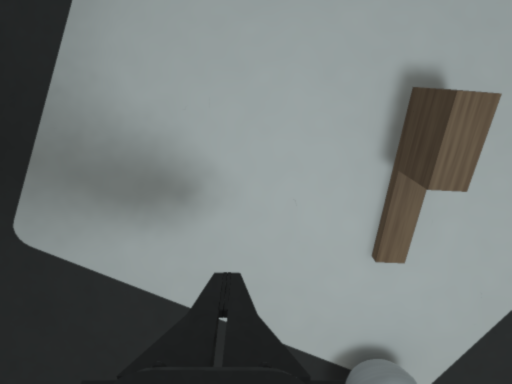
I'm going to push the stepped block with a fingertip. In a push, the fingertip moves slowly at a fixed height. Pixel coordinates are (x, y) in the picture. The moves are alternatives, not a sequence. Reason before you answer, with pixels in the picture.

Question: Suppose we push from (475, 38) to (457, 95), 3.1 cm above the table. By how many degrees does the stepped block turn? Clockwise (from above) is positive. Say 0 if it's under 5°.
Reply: Center of mass: (428, 156)
The line of the push goes through the center of mass.
That leaves almost no lever to turn it.
Answer: 0

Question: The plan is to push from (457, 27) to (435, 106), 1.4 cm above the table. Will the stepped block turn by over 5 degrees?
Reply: Center of mass: (428, 156)
Looking along the push, its line passes 0.2 cm right of the center of mass.
That leaves almost no lever to turn it.
Answer: No

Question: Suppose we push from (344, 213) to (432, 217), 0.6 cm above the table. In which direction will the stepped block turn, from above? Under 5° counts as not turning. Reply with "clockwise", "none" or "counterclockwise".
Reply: Center of mass: (428, 156)
Looking along the push, its line passes 5.4 cm right of the center of mass.
Pushing on the right turns it counterclockwise.
Answer: counterclockwise
